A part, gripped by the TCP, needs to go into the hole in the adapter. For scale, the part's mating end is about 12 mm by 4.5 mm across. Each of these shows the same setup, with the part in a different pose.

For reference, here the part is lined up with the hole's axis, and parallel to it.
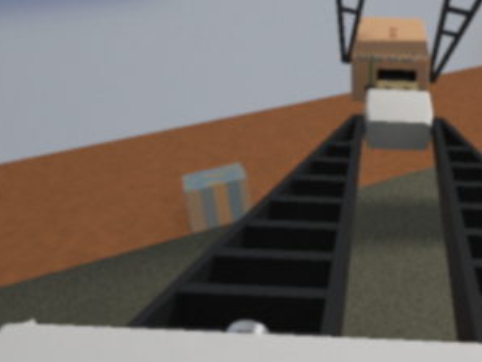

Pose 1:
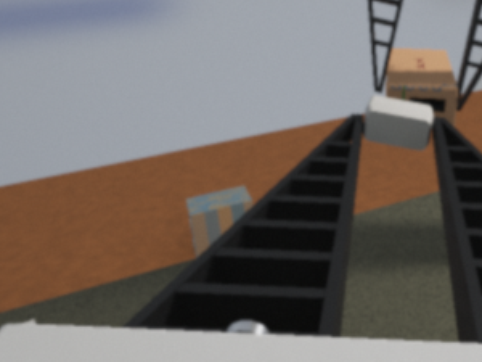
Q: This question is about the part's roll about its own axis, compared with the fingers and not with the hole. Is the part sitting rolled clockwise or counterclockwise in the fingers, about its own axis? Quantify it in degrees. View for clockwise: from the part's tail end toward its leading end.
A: 8° clockwise

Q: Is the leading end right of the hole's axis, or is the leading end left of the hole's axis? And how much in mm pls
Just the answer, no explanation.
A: 8.7 mm left
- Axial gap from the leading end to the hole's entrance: 21.6 mm

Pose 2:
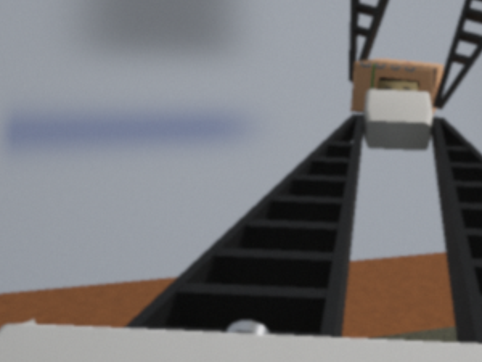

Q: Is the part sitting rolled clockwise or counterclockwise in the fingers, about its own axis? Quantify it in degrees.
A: 0°

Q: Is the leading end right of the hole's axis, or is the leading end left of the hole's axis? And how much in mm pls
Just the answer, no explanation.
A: 0.0 mm

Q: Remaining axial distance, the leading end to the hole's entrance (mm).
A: Unclear from nearly end-on: probably 0 to 17 mm. A side view would settle it.

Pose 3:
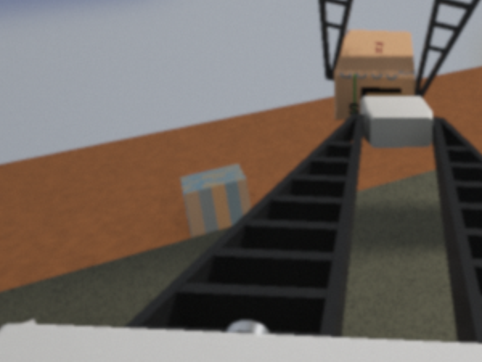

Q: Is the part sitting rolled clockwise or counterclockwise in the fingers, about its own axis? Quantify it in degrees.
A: 1° counterclockwise

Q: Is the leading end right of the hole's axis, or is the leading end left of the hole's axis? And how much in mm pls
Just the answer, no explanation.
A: 1.6 mm right
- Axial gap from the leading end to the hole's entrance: 3.7 mm

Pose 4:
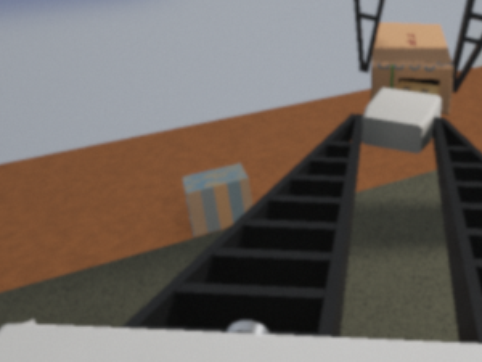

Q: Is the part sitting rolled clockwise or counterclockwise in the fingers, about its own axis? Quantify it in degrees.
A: 0°

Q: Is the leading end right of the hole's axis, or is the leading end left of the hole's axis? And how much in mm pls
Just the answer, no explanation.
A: 0.1 mm right
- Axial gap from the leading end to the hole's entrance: 3.3 mm

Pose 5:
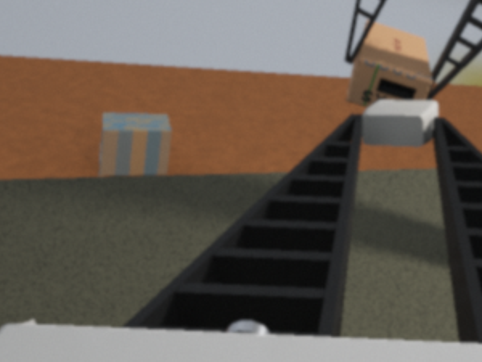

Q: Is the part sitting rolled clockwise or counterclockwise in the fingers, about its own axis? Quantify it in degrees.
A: 4° counterclockwise

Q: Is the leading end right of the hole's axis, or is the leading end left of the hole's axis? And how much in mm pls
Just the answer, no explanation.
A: 5.4 mm right
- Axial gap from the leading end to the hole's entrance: 13.5 mm

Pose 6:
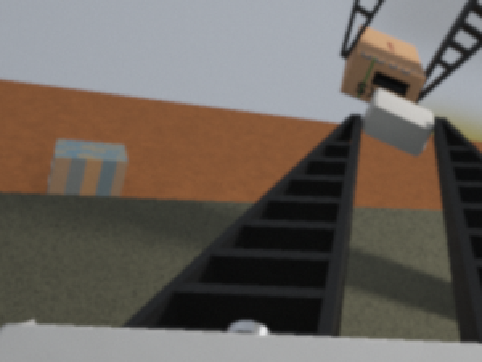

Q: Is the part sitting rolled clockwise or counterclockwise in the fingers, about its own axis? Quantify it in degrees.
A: 22° clockwise

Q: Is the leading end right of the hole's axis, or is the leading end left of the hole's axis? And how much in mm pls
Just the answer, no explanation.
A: 2.2 mm right
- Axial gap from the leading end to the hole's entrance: 17.6 mm

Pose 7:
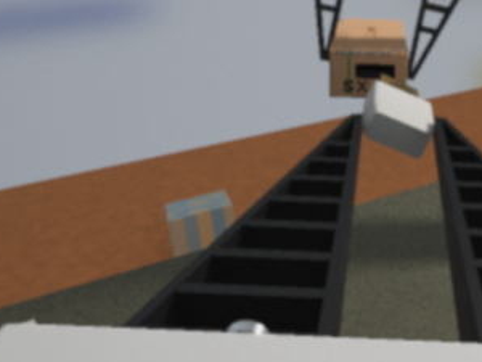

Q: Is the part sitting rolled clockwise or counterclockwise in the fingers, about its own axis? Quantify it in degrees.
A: 22° clockwise

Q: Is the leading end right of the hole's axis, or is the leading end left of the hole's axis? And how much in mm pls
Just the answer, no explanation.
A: 6.4 mm right
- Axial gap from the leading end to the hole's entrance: 9.6 mm
